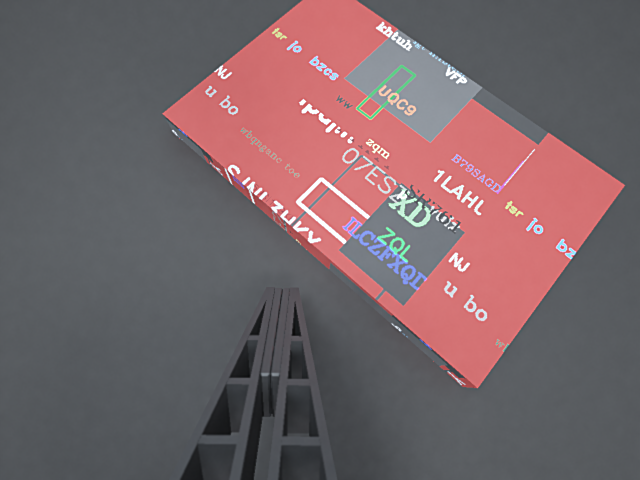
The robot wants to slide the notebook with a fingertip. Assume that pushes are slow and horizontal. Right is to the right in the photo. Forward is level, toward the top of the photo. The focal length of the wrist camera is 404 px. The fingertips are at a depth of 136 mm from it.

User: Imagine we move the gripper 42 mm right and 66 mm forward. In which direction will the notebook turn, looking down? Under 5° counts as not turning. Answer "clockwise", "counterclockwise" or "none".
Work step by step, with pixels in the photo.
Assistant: The push goes from [282, 306] to [396, 137].
In the photo, it goes mostly up.
The center of mass is at [386, 157].
The push's line passes through the center of mass.
Pushing up, through the center of mass, slides it with almost no turn.
Answer: none
